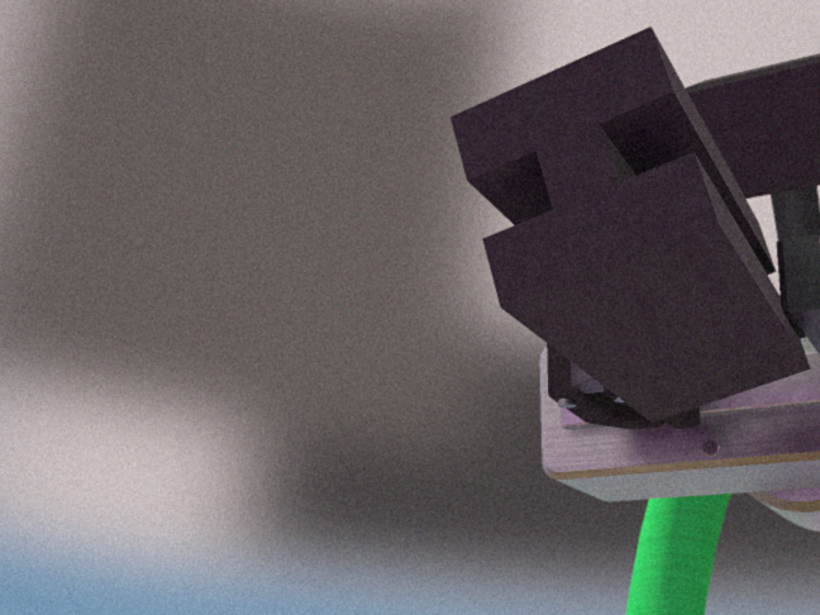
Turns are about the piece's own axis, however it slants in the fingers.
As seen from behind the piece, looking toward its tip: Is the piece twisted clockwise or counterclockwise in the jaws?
Clockwise

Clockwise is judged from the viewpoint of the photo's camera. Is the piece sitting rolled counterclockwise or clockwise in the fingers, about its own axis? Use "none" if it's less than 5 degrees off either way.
Counterclockwise
